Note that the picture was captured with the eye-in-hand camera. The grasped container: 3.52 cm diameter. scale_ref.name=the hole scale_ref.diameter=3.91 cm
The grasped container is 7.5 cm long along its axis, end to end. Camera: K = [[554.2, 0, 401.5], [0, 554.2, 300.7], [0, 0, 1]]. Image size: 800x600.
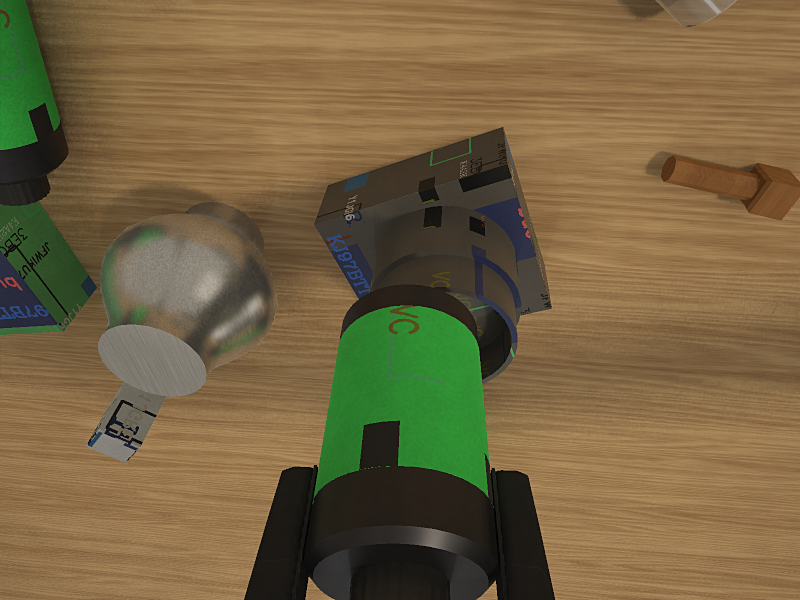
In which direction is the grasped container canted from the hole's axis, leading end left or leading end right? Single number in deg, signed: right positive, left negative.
-3
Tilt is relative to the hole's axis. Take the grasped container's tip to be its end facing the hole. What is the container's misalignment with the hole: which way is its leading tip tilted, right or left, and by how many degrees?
Left, 3 degrees
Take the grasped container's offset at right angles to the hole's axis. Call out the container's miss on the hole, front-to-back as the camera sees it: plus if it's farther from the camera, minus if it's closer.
-12 mm
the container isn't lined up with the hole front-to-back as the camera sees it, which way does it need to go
back, away from the camera
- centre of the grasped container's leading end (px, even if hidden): (409,330)
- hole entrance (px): (442,343)
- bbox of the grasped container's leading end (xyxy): [350, 285, 468, 369]
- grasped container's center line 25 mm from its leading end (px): (406,408)
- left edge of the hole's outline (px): (374,338)
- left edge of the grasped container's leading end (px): (350,327)
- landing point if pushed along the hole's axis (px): (411,311)
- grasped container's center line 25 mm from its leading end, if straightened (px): (401,407)
